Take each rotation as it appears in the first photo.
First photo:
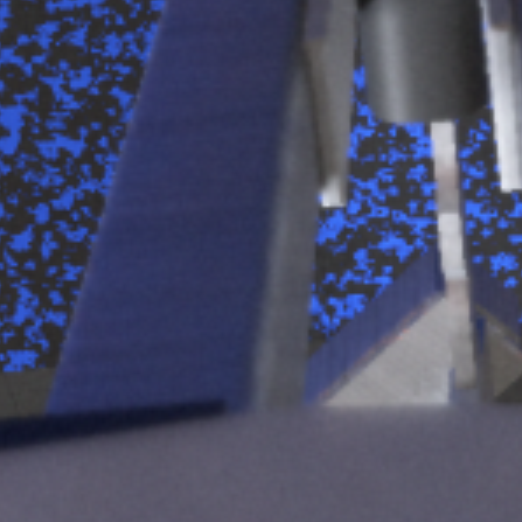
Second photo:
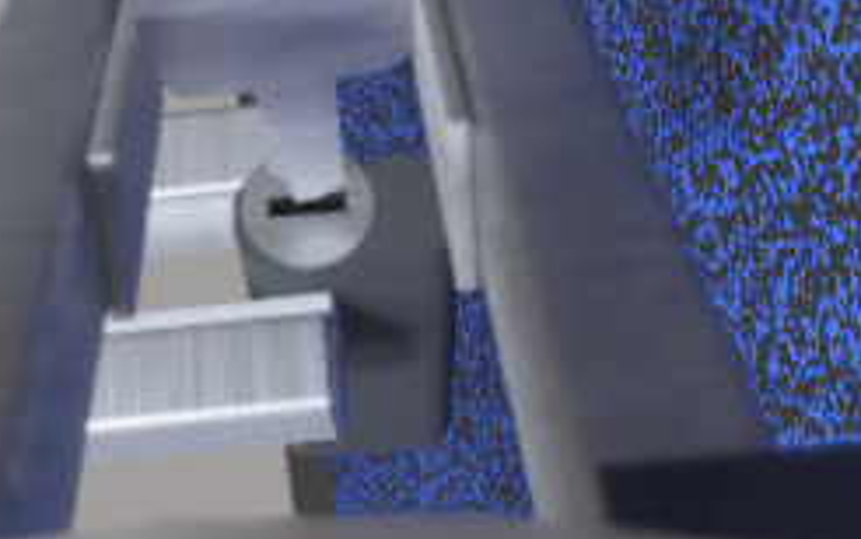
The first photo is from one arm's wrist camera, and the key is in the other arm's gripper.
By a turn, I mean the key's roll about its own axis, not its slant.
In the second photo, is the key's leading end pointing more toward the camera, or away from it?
Away
